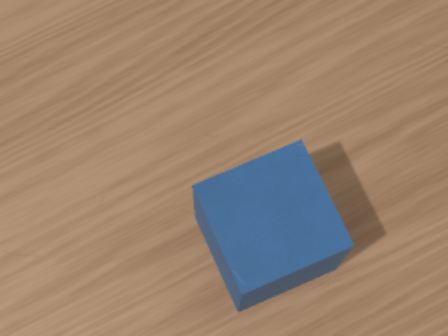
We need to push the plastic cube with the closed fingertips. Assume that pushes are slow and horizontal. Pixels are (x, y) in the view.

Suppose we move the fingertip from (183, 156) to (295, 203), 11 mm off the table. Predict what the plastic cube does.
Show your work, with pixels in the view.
In the view, it goes mostly right.
The center of mass is at (268, 230). Projected to the push's height, it's at (266, 236).
The push's line passes above the center of mass.
Pushing right, above the center of mass, turns it clockwise.
Answer: It slides, and turns clockwise by about 30° (seen from above).
